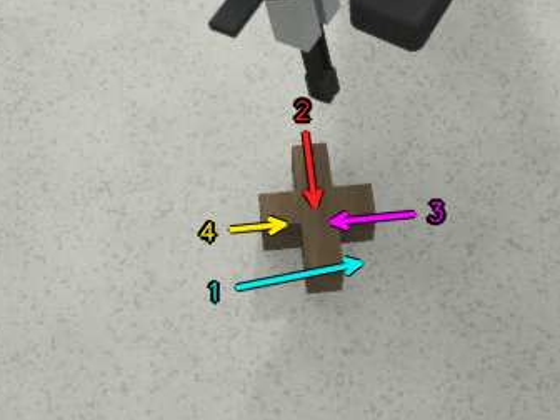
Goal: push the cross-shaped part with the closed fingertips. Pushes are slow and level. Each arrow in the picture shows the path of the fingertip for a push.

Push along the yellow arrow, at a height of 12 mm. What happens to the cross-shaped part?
It slides along with almost no turn.
